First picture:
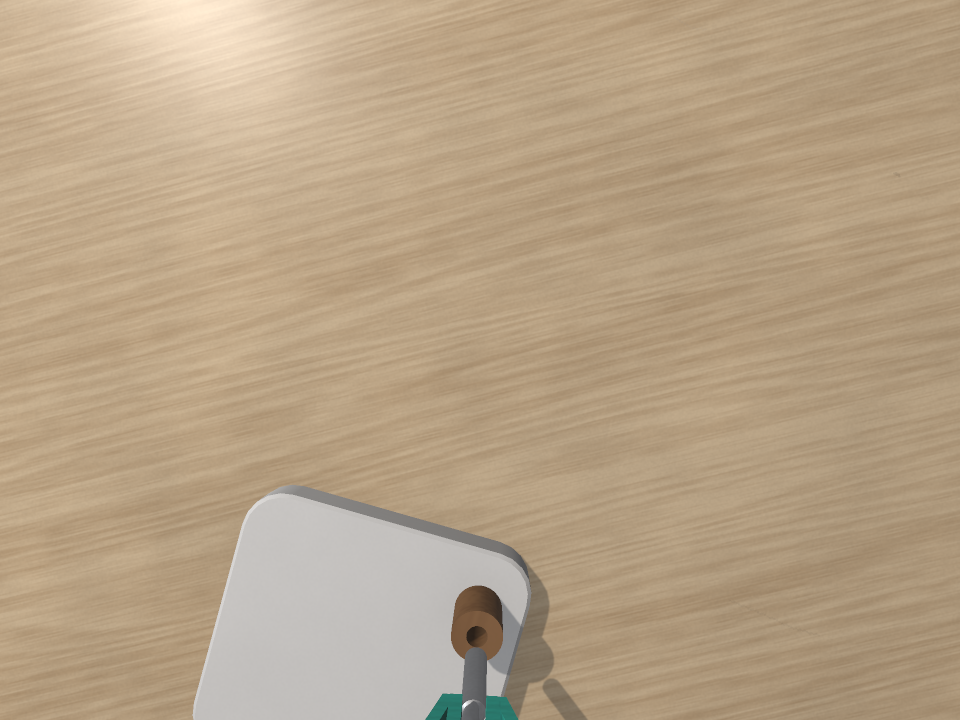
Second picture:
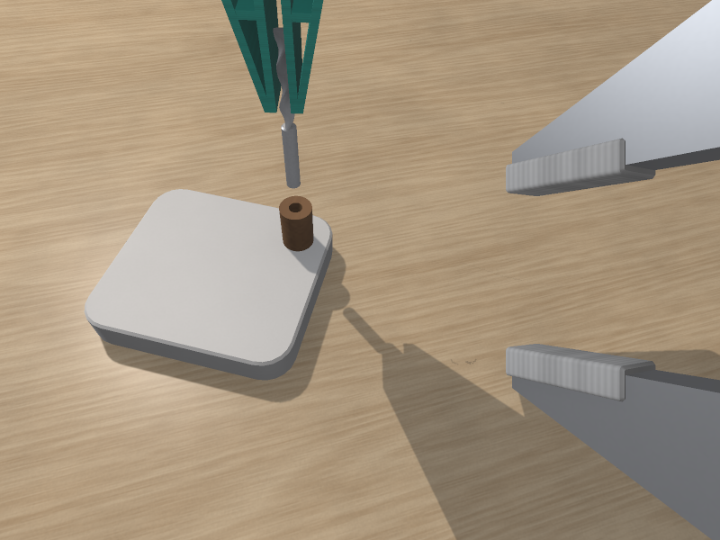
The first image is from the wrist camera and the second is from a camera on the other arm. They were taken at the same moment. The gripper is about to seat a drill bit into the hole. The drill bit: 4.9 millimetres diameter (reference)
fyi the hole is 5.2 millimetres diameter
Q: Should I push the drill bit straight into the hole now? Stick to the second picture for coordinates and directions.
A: Yes. It's lined up and straight, so slide it straight in.
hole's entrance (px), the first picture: (476, 636)
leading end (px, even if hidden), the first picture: (475, 657)
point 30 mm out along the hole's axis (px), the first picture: (474, 695)
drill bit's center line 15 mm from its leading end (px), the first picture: (474, 688)
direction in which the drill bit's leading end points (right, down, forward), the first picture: [0.03, -0.03, 1.00]
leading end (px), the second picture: (293, 184)
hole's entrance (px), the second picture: (295, 207)
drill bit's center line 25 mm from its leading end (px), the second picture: (288, 127)
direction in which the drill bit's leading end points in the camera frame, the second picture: [-0.04, 0.60, 0.80]
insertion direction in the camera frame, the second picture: [-0.04, 0.60, 0.80]
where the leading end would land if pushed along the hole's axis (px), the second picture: (295, 207)
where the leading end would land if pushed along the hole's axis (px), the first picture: (476, 636)
